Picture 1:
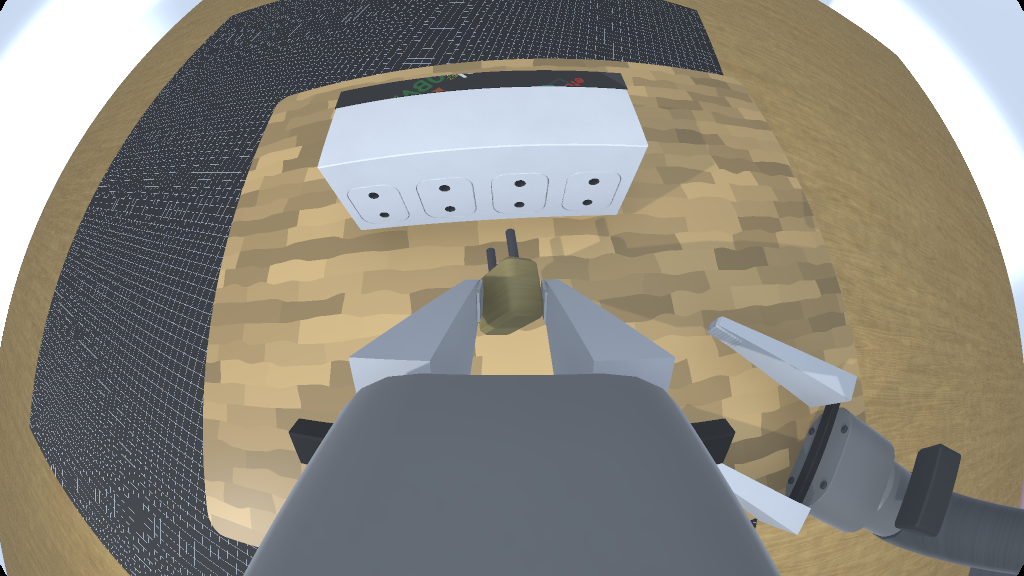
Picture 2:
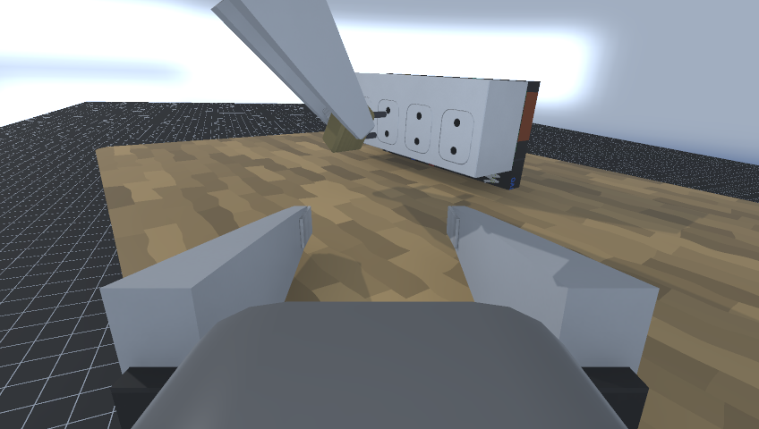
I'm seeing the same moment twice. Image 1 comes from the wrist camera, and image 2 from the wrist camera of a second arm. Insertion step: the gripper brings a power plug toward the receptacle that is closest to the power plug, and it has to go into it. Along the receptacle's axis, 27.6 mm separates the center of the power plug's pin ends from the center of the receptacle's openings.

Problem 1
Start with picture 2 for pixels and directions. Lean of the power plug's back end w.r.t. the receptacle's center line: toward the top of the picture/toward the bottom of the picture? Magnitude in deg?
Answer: down, 1 degree

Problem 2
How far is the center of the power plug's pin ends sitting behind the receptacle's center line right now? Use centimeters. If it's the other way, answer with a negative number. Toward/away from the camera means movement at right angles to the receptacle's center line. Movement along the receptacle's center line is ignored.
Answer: +1.08

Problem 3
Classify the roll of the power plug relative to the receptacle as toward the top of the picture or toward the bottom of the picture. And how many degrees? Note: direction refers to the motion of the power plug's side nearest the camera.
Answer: down, 31 degrees

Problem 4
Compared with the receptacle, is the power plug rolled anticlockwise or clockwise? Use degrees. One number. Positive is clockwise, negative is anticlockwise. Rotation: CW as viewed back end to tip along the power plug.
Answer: +31

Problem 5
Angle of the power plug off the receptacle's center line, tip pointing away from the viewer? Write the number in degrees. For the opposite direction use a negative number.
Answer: +4

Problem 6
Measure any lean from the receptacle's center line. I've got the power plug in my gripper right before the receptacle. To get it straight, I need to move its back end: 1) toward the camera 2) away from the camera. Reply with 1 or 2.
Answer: 2

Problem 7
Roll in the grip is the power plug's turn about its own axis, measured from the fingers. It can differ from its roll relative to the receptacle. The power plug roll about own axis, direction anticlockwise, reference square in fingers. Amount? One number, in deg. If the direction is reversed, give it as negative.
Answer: -31
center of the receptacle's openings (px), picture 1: [519, 194]
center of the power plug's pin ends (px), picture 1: [499, 240]
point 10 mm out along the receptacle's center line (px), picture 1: [521, 210]
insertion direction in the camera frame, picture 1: [-0.06, -0.93, 0.35]
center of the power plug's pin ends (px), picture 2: [380, 124]
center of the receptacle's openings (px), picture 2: [417, 128]
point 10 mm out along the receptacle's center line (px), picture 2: [408, 129]
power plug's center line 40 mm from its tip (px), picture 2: [335, 128]
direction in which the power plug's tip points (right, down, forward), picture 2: [0.75, -0.21, 0.63]
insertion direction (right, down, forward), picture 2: [0.80, -0.19, 0.57]
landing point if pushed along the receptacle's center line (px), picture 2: [408, 123]
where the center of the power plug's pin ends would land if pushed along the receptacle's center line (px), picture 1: [497, 192]
